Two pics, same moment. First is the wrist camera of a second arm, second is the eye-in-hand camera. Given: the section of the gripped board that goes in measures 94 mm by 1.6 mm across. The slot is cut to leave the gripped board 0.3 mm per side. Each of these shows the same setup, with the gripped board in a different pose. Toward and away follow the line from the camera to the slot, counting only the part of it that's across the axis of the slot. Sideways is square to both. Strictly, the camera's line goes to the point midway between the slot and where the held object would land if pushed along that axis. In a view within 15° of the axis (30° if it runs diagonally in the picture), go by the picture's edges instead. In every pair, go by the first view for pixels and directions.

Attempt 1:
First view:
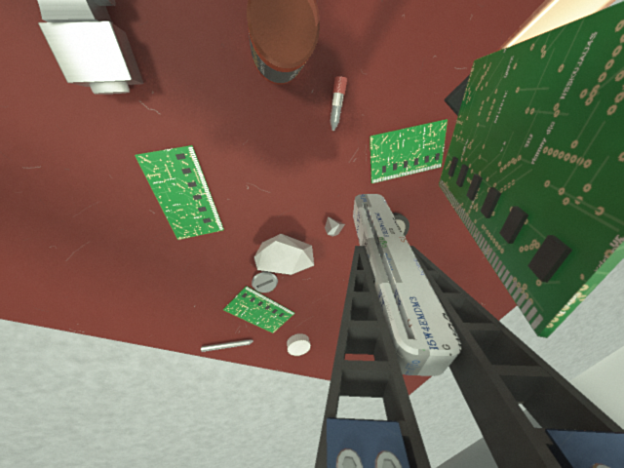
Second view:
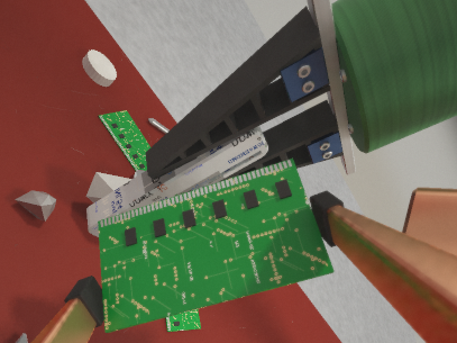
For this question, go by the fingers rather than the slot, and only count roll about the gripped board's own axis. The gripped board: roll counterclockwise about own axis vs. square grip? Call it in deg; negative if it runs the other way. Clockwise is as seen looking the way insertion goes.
0.1
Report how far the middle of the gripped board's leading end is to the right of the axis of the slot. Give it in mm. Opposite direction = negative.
29.6
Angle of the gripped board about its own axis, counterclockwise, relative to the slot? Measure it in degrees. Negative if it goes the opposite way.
-13.1
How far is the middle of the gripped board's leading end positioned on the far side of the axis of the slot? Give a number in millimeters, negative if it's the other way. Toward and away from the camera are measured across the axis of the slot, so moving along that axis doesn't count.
-0.3

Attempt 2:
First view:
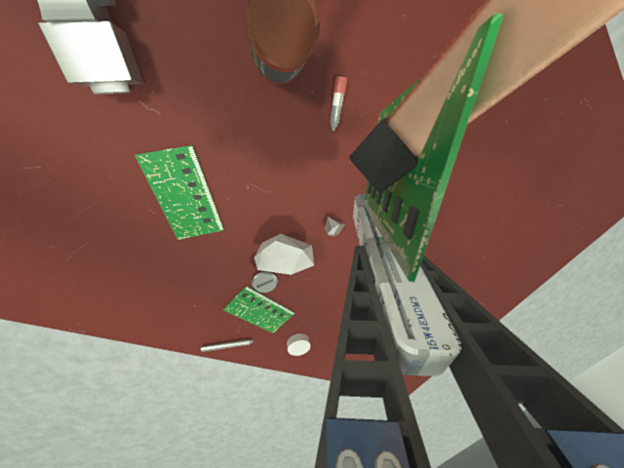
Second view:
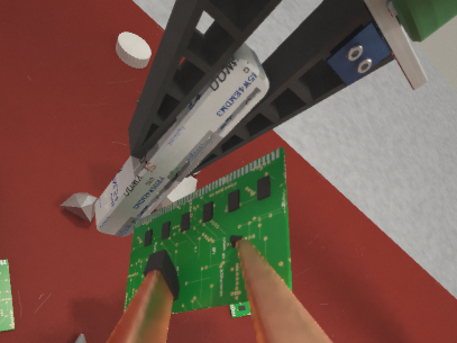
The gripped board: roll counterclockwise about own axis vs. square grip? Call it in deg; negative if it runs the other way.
29.5
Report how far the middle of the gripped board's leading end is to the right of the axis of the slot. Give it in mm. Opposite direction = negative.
-2.9
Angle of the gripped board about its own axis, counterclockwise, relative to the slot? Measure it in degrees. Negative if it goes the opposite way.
-3.9

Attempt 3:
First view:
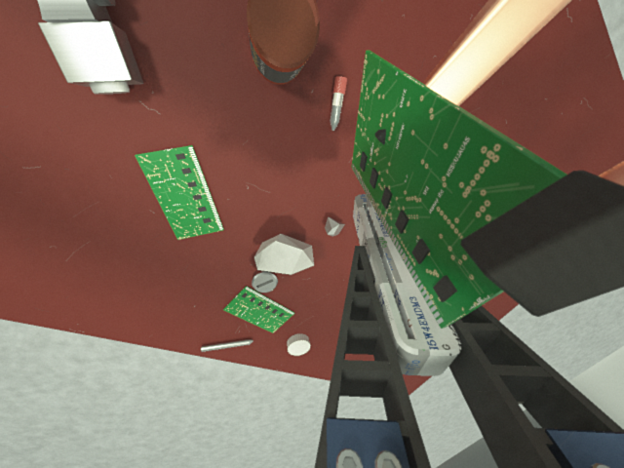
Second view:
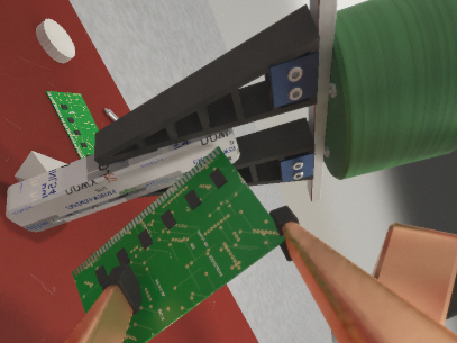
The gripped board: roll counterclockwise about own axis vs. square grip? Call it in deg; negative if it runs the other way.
13.0
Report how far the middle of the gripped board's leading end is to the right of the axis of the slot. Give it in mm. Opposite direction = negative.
0.1
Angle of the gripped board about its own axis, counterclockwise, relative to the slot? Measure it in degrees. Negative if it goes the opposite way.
13.0
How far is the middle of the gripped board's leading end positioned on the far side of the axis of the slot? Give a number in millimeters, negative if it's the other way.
0.1

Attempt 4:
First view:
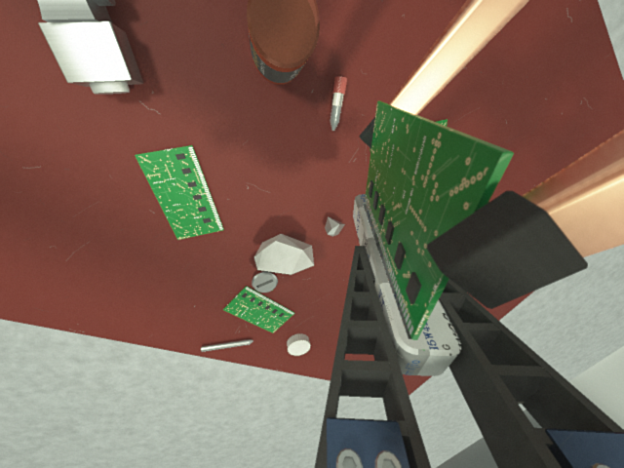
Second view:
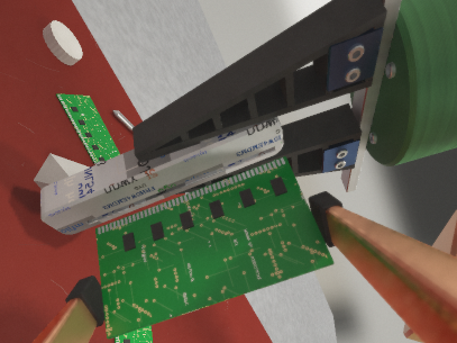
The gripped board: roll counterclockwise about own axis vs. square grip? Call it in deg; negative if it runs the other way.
0.0
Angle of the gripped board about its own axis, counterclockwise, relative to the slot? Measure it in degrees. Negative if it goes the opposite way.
-0.9
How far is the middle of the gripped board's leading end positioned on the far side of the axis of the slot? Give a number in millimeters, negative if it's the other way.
-3.8
